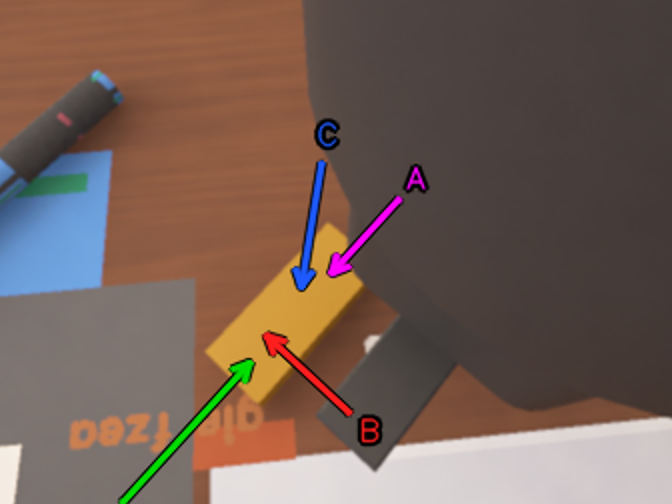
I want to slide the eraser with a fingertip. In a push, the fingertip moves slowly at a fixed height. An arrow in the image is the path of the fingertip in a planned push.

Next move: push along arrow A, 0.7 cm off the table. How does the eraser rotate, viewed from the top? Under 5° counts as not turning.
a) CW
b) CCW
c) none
c
